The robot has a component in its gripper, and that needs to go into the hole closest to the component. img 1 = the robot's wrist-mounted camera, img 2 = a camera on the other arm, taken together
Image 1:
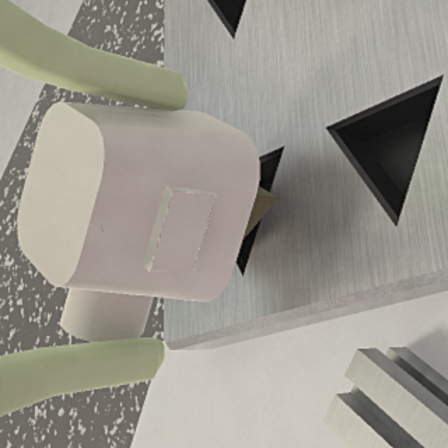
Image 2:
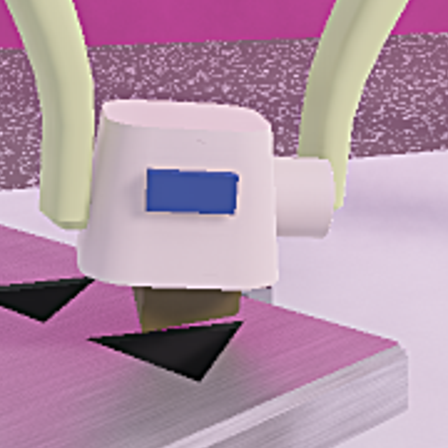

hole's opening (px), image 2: (176, 345)
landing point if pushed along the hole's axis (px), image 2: (171, 333)
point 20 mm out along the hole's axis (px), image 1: (159, 183)
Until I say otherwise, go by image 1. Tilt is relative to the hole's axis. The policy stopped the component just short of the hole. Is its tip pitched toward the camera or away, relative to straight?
Its tip is pitched toward the camera.
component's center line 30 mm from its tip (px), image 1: (99, 195)
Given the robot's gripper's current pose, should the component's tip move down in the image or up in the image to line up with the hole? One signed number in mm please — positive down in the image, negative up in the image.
-1.2
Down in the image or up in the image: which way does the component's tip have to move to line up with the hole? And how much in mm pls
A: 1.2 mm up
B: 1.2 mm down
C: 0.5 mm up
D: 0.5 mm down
A
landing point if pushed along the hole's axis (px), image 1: (256, 210)
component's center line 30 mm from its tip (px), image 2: (182, 152)
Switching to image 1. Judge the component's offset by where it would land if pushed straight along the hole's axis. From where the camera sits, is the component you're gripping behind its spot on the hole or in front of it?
In front
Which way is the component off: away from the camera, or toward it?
toward
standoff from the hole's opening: 3.9 mm
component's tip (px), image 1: (242, 207)
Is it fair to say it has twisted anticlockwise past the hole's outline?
No
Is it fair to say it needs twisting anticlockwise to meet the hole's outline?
Yes
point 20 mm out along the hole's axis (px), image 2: (172, 237)
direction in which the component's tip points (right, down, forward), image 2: [-0.07, 0.96, 0.27]
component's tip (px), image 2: (170, 313)
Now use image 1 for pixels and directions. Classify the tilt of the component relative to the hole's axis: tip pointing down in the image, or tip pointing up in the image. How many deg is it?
up, 6 degrees
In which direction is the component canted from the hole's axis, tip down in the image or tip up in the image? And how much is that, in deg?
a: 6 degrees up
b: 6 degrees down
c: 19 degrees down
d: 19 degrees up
a
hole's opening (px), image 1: (240, 201)
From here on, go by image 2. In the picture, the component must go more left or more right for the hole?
More right
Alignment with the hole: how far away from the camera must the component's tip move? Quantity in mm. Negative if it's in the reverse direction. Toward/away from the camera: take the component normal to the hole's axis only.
-6.3
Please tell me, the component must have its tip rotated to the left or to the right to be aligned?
To the right.
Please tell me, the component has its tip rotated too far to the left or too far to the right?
Too far to the left.
